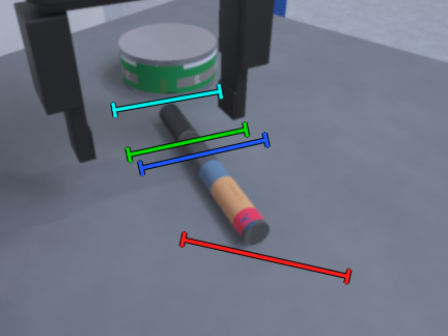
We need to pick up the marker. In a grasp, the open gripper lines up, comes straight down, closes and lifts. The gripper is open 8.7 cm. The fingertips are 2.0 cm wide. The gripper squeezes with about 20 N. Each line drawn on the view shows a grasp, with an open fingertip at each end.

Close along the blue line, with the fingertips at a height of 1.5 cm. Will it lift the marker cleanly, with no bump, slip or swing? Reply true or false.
false
